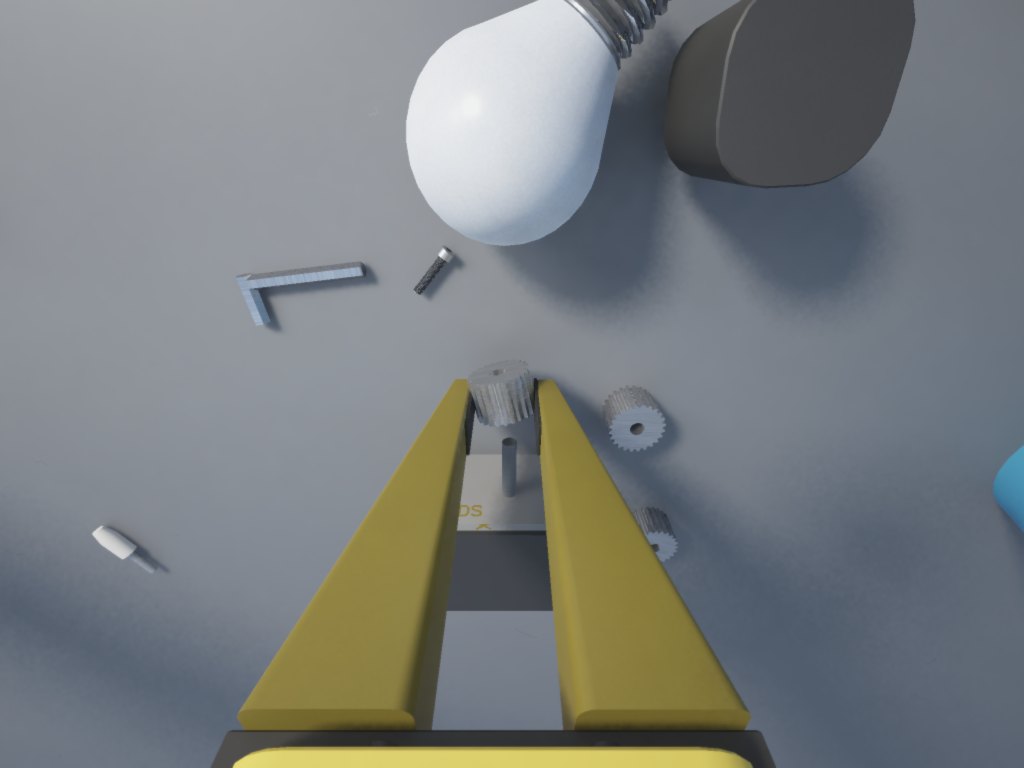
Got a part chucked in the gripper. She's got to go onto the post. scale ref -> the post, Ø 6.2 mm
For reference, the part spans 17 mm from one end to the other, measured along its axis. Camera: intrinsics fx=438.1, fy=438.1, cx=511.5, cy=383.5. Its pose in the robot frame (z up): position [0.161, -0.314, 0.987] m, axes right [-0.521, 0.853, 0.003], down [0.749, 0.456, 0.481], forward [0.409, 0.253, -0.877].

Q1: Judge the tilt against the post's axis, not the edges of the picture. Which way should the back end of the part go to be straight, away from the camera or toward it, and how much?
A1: Toward the camera, 6.1 degrees.

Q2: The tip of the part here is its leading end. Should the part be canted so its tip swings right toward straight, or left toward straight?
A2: Left

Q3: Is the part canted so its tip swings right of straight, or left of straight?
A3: Right
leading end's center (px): (507, 411)
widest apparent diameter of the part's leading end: 55 px
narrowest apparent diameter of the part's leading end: 24 px
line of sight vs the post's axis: 53.8°

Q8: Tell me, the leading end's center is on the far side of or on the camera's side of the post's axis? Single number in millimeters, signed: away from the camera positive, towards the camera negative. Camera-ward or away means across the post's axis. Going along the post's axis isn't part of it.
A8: 3.3
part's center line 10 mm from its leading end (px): (501, 389)

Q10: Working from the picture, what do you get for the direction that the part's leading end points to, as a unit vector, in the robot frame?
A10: [0.71, 0.70, 0.10]
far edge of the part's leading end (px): (508, 399)

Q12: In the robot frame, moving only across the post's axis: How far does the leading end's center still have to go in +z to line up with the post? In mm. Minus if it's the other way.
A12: 3.3

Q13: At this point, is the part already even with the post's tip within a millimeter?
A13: no
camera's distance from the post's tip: 18.4 cm

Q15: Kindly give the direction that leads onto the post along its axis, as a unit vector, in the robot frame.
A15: [0.86, 0.52, 0.00]

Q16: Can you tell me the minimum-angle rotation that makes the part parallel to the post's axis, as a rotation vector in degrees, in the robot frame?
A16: [-3, 5, -14]
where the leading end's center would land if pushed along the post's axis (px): (507, 436)
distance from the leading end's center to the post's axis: 3.4 mm
